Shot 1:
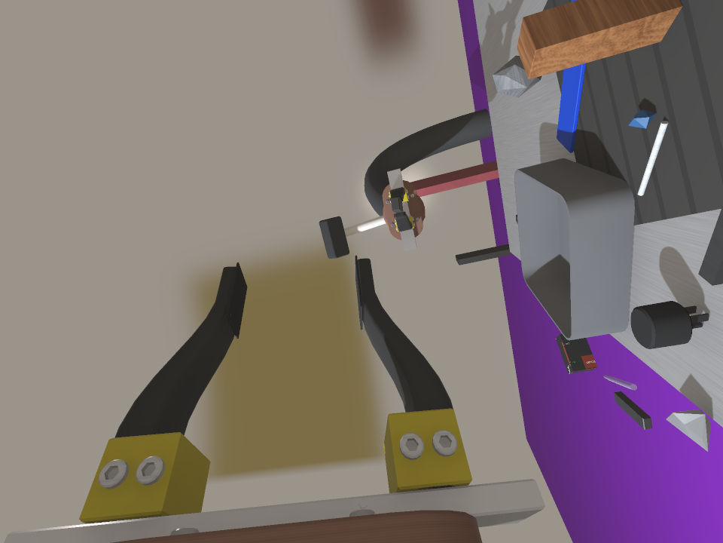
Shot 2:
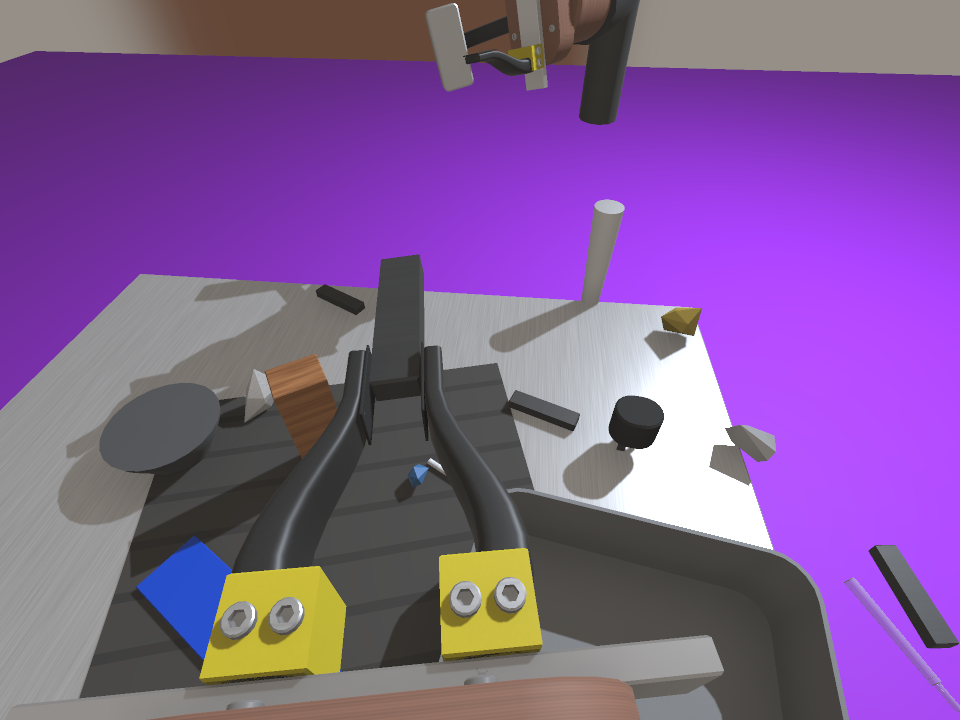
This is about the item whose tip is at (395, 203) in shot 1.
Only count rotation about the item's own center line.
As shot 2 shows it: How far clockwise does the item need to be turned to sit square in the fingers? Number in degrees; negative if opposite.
6
